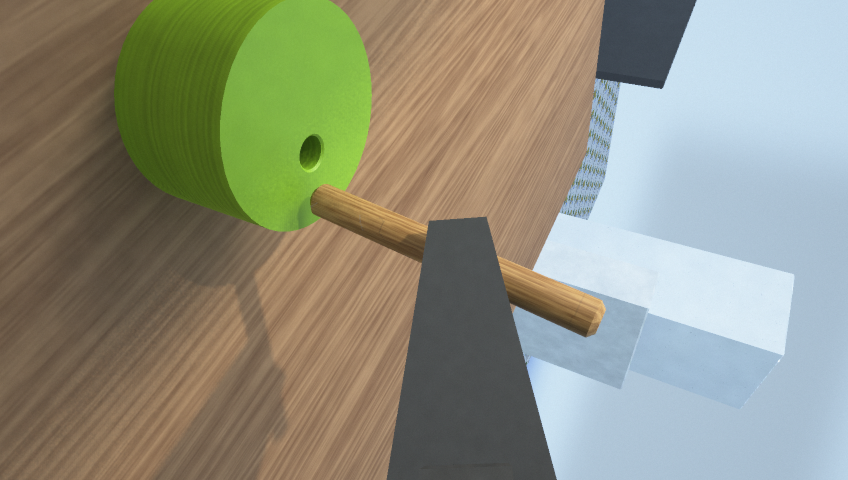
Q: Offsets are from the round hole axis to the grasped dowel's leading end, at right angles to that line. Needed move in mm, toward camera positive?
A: 1.8 mm
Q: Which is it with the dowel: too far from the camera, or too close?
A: Too far from the camera, 1.8 mm.
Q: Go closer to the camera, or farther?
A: Closer.
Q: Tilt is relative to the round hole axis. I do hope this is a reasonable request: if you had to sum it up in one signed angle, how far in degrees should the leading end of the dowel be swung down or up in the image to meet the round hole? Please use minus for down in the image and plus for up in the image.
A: -6°
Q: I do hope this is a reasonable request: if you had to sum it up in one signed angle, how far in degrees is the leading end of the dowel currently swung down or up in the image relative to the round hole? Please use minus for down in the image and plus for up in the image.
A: +6°
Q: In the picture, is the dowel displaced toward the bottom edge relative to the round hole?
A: Yes
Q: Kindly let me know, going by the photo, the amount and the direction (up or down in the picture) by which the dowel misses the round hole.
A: Down, 11.2 mm
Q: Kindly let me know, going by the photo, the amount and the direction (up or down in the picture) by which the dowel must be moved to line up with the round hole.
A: Up, 11.2 mm
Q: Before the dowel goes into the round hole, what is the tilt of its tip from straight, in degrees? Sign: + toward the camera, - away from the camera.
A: +2°
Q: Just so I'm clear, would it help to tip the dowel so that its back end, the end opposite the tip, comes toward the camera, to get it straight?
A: Yes
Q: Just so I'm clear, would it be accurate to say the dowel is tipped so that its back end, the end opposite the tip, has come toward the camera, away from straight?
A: No
